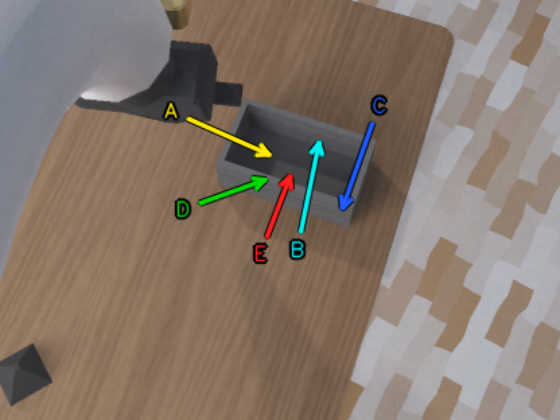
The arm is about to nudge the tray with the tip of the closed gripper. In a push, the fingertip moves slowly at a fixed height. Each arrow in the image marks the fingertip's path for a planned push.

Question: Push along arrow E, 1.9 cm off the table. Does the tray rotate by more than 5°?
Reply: No
